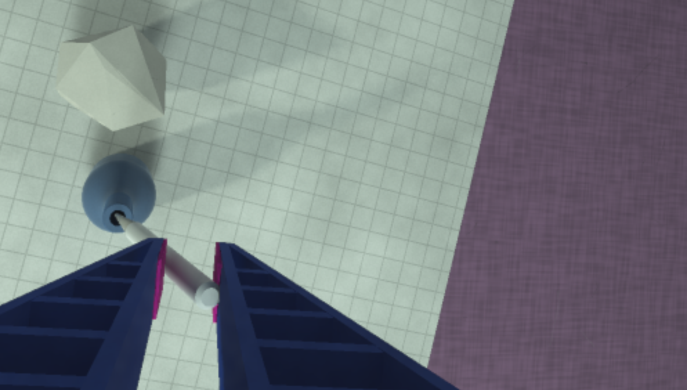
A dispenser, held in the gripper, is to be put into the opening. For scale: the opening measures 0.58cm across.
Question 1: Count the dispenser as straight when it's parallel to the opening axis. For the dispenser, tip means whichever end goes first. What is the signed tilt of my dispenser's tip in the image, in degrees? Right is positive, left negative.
-14°
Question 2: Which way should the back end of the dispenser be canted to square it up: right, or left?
It should be canted left.
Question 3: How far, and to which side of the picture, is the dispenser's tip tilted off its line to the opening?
14° to the left
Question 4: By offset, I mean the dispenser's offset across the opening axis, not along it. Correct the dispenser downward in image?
Yes
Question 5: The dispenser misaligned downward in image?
No
